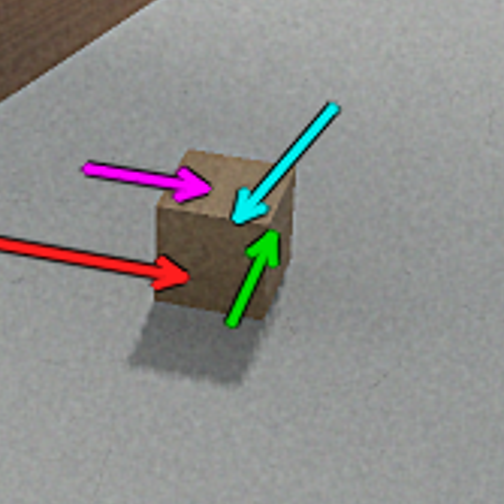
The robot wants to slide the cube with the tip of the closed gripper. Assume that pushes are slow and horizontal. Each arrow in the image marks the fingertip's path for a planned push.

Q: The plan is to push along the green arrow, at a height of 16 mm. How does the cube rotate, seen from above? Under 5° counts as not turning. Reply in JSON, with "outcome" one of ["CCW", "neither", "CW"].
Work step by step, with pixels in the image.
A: The push goes from [231, 322] to [272, 235].
In the image, it goes mostly up.
The center of mass is at [225, 233]. Projected to the push's height, it's at [225, 220].
The push's line passes right of the center of mass.
Pushing up, right of the center of mass, turns it counterclockwise.
Answer: {"outcome": "CCW"}
